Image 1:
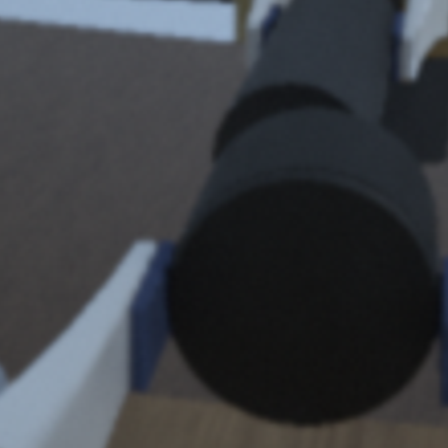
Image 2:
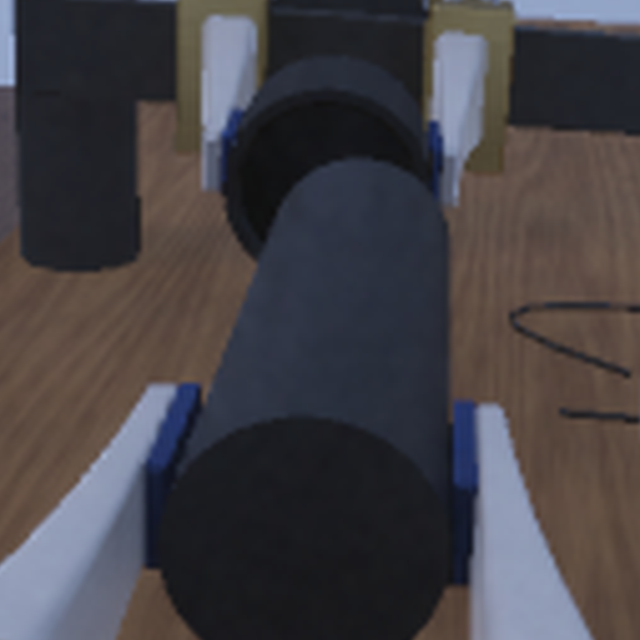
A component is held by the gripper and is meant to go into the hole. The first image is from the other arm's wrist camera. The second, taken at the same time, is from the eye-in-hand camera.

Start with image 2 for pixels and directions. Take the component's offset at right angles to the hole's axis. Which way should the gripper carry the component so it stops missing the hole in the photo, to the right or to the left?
It should carry it to the left.
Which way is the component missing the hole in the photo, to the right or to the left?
It's missing it to the right.
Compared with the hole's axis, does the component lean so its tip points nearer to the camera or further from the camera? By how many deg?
1° further
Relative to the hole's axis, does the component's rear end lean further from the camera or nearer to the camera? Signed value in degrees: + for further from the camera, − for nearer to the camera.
-1
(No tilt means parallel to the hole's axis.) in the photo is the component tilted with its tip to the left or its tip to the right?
right
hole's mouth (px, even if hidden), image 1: (318, 223)
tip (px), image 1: (292, 160)
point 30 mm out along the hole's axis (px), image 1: (329, 157)
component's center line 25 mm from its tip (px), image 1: (308, 113)
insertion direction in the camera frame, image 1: [0.02, 0.31, -0.95]
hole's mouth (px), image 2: (327, 192)
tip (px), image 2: (361, 246)
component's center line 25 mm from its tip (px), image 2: (351, 302)
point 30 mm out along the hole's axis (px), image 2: (319, 251)
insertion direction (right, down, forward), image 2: [-0.06, -0.34, 0.94]
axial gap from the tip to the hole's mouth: 26.9 mm
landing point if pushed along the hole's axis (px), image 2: (364, 193)
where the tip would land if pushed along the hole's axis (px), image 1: (276, 219)
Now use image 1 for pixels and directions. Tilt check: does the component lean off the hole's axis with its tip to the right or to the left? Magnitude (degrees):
2° left
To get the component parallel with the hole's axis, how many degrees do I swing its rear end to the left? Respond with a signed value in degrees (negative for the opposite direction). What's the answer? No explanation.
2
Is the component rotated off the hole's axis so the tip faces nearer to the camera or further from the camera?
further
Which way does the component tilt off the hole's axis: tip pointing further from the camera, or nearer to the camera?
further
